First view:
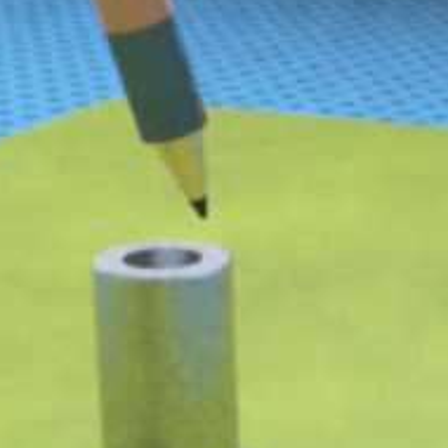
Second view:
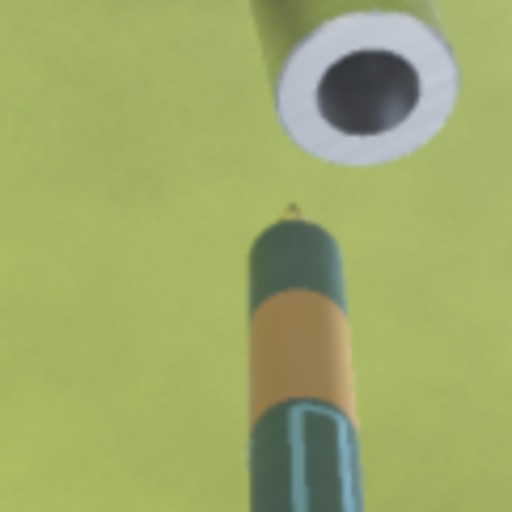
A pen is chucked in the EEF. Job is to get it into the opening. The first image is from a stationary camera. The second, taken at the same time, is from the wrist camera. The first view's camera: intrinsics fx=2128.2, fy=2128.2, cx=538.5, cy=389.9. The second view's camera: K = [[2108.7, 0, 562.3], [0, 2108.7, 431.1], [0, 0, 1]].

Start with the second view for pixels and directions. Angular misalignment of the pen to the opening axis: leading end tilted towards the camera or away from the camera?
away
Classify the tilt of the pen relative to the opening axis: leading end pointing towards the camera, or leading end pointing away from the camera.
away
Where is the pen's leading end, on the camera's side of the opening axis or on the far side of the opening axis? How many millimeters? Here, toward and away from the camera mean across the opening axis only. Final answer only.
5 mm to the far side
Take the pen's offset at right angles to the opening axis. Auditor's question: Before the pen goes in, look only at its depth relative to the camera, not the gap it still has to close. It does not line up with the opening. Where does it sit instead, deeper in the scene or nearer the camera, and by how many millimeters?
Deeper in the scene, 5 mm
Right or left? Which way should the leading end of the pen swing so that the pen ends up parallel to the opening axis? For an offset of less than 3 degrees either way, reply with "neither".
left
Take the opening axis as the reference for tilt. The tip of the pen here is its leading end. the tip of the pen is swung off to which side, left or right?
right
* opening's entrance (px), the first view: (162, 258)
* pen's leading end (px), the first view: (204, 217)
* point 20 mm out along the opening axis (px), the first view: (155, 111)
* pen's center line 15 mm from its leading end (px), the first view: (168, 110)
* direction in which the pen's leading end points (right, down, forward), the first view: [0.23, 0.87, 0.43]
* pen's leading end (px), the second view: (292, 207)
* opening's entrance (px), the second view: (368, 93)
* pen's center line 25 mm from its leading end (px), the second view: (298, 323)
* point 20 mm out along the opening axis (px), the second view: (405, 216)
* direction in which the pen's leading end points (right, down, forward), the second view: [-0.13, -0.51, 0.85]
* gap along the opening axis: 8 mm
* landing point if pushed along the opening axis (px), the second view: (280, 159)
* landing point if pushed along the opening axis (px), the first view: (206, 277)
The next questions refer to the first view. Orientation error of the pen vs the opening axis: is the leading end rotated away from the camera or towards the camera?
away
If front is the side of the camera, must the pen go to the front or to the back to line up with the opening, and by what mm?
To the back, 10 mm.
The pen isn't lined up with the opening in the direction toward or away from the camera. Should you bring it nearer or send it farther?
Farther
